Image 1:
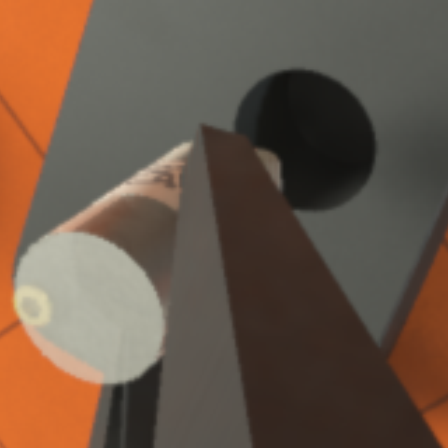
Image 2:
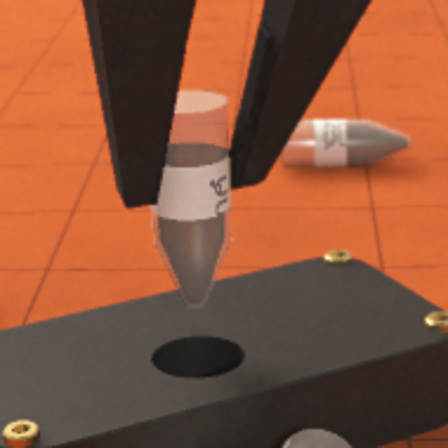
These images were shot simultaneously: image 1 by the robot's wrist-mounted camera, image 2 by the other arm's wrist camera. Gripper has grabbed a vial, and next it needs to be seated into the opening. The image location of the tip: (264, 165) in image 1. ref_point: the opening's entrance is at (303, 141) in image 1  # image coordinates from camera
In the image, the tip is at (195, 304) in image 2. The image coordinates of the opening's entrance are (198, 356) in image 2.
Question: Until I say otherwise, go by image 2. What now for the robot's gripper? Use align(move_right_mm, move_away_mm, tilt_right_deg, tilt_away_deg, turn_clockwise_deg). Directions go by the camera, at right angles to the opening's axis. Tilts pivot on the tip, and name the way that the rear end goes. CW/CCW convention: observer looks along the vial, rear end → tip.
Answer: align(0.1, -0.8, 0, 0, 0)
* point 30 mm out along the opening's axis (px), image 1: (194, 234)
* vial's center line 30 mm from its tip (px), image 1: (138, 268)
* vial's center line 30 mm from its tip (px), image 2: (188, 152)
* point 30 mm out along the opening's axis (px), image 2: (191, 208)
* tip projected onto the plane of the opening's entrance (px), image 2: (197, 354)
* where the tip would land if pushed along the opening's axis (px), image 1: (298, 137)
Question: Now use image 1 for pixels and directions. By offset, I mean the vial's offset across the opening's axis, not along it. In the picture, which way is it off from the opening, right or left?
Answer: left
